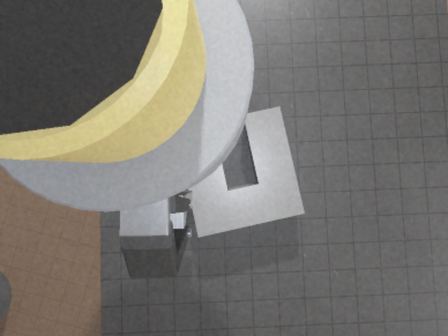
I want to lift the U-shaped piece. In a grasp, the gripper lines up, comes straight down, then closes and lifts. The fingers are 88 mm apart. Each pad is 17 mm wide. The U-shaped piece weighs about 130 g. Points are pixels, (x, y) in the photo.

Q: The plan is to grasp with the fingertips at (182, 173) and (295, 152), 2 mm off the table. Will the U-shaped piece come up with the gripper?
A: Yes.
